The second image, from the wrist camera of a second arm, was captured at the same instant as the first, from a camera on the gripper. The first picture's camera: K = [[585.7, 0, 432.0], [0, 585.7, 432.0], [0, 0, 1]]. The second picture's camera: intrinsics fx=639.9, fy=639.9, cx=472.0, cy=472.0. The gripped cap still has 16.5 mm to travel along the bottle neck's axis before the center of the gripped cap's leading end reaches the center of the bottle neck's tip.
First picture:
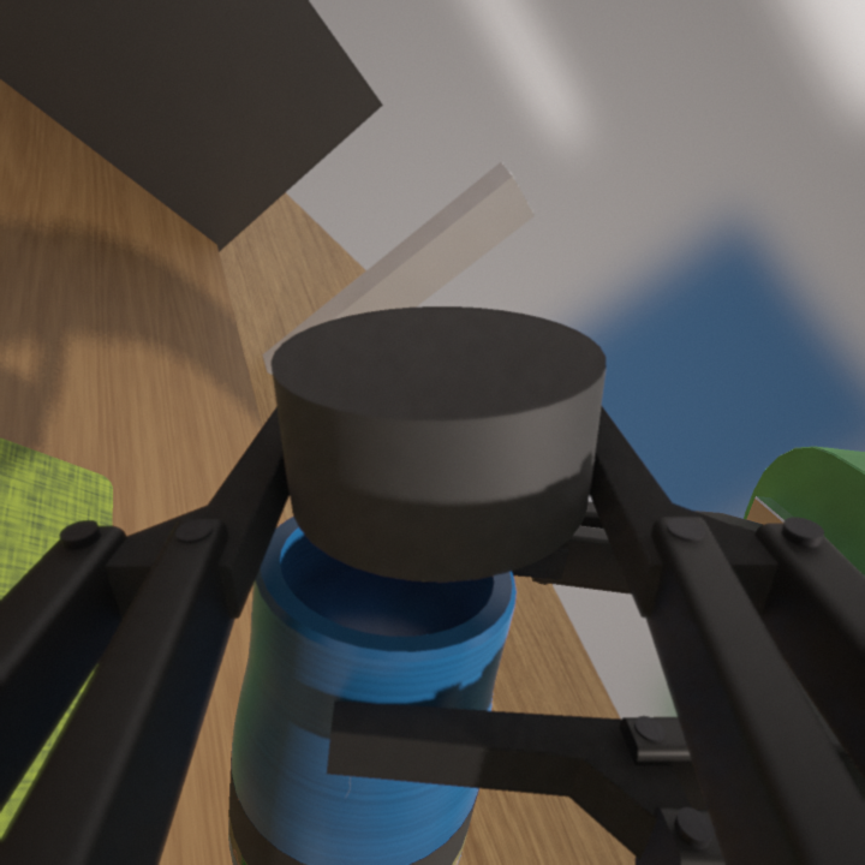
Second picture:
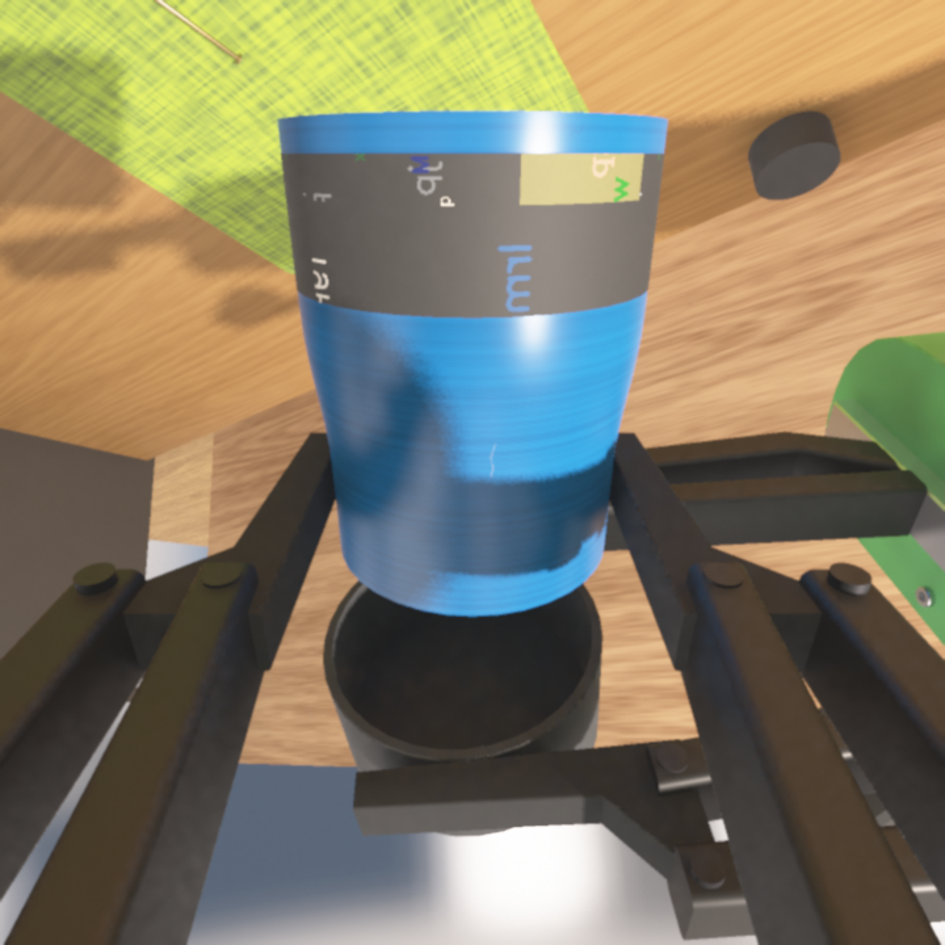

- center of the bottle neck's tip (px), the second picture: (472, 536)
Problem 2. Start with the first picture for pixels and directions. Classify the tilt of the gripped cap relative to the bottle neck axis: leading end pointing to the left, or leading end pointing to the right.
right
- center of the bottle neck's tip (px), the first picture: (389, 561)
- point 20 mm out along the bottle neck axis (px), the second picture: (472, 619)
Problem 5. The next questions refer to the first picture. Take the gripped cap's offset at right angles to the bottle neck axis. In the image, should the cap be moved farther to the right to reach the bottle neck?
No
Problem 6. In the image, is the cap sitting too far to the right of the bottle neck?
Yes
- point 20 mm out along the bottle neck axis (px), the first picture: (404, 467)
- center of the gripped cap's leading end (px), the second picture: (461, 628)
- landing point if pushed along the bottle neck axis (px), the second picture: (460, 556)
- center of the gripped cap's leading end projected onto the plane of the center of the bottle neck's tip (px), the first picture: (425, 558)
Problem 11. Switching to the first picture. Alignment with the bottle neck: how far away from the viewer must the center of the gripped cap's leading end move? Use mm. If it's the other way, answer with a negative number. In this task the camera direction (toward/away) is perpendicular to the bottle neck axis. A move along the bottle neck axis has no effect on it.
-2.9
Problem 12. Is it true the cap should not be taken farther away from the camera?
Yes
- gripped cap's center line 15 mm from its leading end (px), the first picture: (438, 410)
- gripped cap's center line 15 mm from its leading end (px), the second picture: (468, 675)
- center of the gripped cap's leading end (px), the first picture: (438, 483)
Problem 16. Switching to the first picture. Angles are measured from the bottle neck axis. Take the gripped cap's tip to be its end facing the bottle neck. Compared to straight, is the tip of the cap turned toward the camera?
No
